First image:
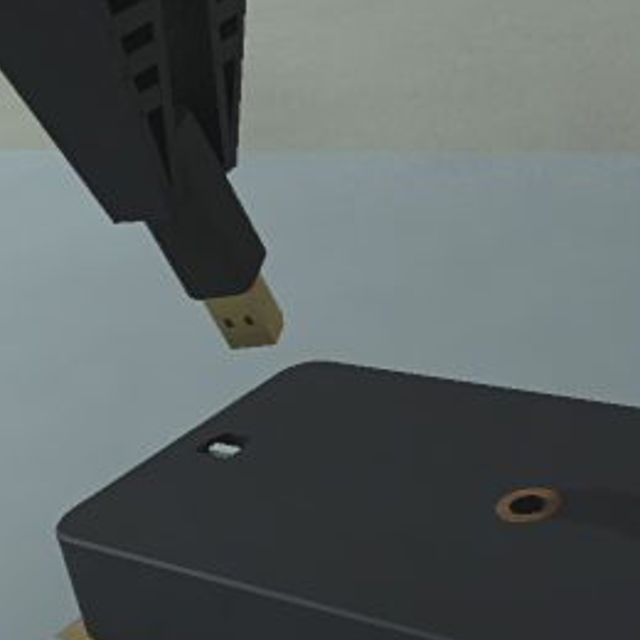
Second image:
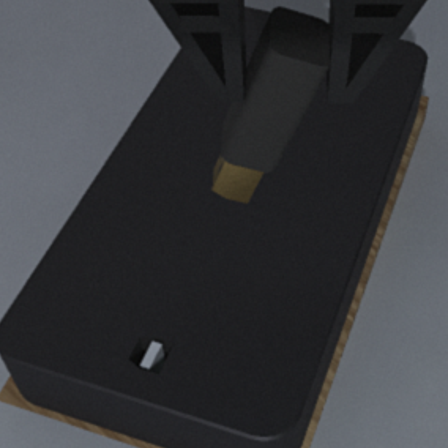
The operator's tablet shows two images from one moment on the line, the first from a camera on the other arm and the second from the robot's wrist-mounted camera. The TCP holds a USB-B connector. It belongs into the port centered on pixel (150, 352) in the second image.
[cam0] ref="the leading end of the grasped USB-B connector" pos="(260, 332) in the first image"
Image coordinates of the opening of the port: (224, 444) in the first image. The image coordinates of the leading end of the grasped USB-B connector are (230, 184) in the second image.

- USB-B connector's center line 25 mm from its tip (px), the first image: (192, 210)
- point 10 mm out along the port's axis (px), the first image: (211, 394)
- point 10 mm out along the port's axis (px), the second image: (144, 327)
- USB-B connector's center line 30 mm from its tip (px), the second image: (280, 79)
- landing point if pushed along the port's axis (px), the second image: (235, 272)
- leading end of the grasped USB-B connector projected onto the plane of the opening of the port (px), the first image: (299, 494)
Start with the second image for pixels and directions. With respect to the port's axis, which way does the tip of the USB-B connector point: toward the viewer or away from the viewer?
away
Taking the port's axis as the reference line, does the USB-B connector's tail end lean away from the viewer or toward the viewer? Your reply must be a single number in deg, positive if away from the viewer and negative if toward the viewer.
-8
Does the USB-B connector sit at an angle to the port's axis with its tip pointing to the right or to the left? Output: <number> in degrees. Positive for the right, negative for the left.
-18
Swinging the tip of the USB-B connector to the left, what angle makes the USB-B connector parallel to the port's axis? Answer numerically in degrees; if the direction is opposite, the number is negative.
-18
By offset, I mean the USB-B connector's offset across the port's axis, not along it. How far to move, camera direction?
18.1 mm toward the camera.
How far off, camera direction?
18.1 mm too far from the camera.
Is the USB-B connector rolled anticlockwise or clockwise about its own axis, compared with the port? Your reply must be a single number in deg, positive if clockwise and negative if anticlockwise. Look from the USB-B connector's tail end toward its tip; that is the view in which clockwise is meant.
-18
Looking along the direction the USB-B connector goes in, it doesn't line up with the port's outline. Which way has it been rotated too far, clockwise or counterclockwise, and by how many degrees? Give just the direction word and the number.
counterclockwise 18
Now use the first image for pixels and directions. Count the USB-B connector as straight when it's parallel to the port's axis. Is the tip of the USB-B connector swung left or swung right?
It's swung right.
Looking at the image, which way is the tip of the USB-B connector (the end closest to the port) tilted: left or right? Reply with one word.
right
